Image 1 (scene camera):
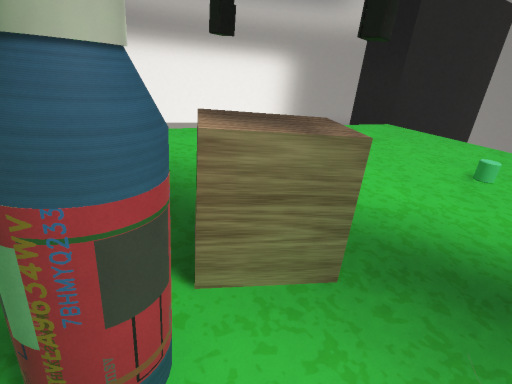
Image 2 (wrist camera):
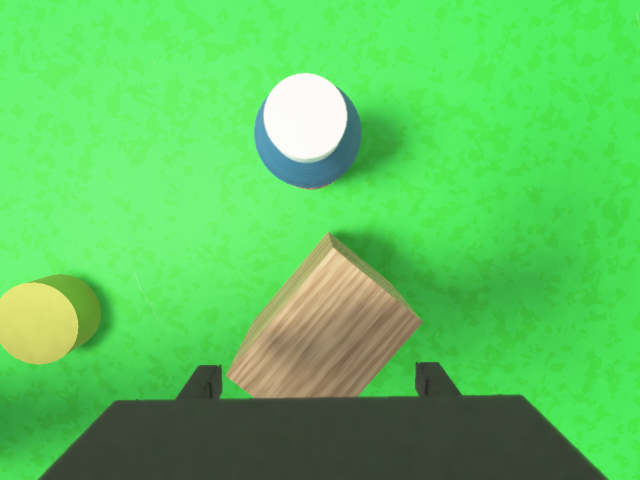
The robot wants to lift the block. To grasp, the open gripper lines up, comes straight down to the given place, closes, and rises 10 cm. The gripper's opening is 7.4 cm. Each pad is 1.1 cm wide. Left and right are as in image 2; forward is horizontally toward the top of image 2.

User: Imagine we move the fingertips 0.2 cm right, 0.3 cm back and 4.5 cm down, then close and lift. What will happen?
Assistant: A finger hits the block on the way in.

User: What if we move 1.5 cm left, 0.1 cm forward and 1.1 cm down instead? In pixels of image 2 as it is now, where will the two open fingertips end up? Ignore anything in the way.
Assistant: [192, 363] and [373, 360]

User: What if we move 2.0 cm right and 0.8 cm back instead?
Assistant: [273, 396] and [465, 393]
